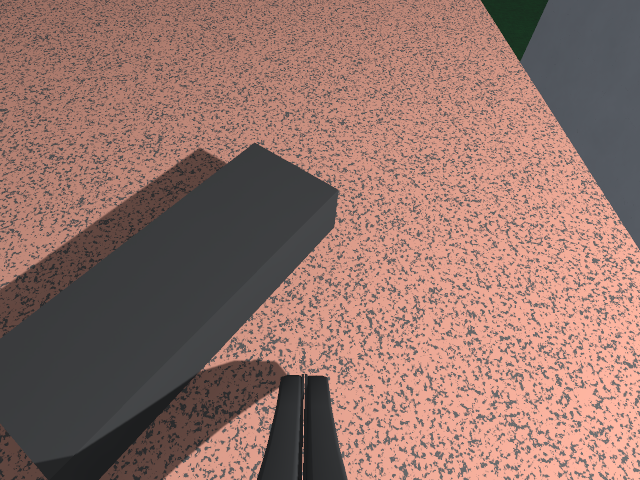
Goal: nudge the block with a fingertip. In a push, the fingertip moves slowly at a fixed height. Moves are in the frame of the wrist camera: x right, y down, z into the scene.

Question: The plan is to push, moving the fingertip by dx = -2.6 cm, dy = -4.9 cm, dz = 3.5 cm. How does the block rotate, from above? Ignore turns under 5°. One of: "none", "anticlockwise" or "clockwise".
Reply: anticlockwise
